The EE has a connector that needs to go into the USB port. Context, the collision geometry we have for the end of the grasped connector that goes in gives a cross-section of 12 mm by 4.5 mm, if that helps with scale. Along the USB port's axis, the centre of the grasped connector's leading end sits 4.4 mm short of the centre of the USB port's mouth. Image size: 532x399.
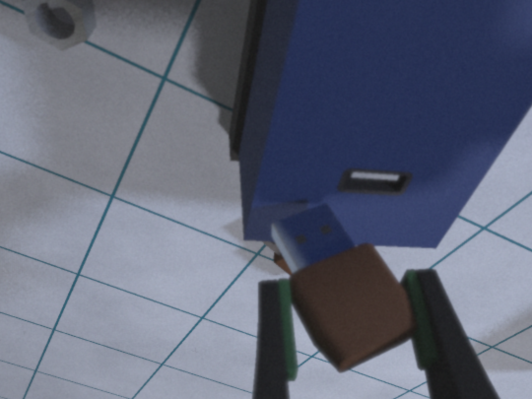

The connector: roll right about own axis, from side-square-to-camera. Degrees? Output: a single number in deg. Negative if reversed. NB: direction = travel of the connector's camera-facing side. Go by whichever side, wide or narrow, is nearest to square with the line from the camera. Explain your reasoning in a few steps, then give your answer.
Across its tip, its midline runs from (271, 229) to (325, 208)
Square to the camera, that would run from (272, 234) to (325, 202)
So it's rolled about 20° right
=> 20
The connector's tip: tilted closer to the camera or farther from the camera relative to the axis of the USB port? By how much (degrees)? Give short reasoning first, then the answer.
If it were straight, the connector would be seen about 51° from end-on
It's seen about 60° from end-on
Its tail end leans 60 - 51 = 9° farther from the camera, so its tip points closer to the camera
=> 9° closer
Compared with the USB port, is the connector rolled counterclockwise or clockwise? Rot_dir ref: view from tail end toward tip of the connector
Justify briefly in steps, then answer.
Across its tip, its midline runs from (271, 229) to (325, 208)
Matched to the USB port, that would run from (271, 225) to (324, 211)
So it's rolled about 10° counterclockwise
=> Counterclockwise
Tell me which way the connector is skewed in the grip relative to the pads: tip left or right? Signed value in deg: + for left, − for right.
20
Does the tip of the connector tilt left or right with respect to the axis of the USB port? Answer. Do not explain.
Left
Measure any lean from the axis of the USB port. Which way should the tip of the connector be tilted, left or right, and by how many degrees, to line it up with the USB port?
Right, 19 degrees
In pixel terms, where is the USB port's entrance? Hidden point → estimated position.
(374, 182)
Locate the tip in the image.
(298, 218)
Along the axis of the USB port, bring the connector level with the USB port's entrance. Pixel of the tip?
(296, 201)
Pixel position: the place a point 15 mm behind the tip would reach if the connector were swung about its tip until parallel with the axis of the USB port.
(308, 284)
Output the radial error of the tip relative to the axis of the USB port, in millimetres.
16.1
